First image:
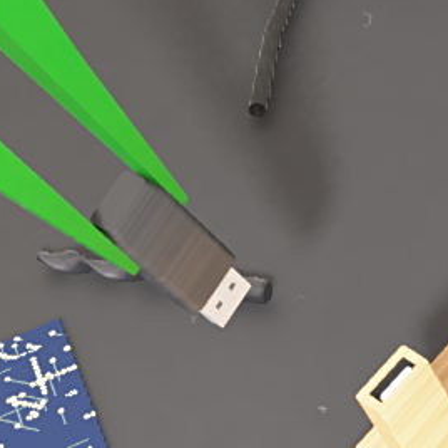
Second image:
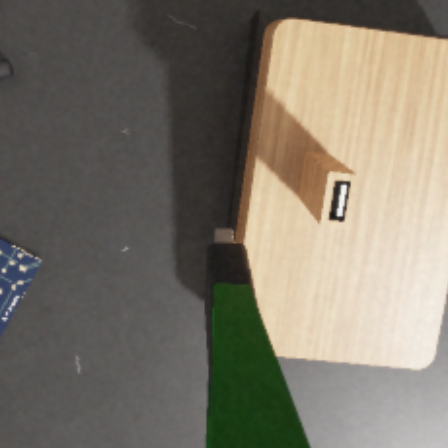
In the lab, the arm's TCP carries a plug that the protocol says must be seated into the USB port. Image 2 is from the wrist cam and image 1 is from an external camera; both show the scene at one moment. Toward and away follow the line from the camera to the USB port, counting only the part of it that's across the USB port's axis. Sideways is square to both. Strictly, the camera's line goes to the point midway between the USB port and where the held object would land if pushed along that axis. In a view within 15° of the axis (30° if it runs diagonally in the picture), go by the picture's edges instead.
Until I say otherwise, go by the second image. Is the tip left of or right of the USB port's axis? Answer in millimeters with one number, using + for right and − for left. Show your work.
Tip at [222, 249], USB port at [339, 201]
Gap along the axis ≈ 20.6 mm
Pushed straight in, it lands at [216, 226]
Its miss has a component of 118.3 px left
Scale that way ≈ 3.41 px/mm
Offset = 118.3 / 3.41 = 34.7 mm
So: -34.7
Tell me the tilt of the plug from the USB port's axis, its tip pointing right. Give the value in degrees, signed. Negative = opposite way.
+6
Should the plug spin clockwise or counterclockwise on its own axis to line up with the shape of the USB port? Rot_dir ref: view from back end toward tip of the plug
clockwise
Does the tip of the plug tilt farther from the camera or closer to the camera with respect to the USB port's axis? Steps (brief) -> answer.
Tip at [222, 249]
10 mm back along its center line: [224, 268]
If it were straight, that would be at [225, 262]
The difference has a component of 4.9 px farther from the camera
At about 3.88 px/mm, that's 4.9 / 3.88 = 1.3 mm
Its back end leans asin(1.3 / 10) = 7° that way, so its tip points closer to the camera
So: closer
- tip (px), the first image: [231, 303]
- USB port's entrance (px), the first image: [392, 379]
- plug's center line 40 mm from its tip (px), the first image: [141, 222]
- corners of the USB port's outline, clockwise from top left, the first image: [402, 355], [416, 364], [381, 403], [367, 394]
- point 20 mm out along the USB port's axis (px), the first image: [362, 331]
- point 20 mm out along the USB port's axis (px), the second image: [358, 219]
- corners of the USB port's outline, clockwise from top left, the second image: [334, 179], [351, 181], [344, 222], [328, 220]
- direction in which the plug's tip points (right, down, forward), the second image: [-0.05, -0.31, 0.95]
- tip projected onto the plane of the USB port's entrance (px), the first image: [264, 352]
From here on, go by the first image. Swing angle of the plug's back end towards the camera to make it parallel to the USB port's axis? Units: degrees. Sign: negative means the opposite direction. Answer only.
-3
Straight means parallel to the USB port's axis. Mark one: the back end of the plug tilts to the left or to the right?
left
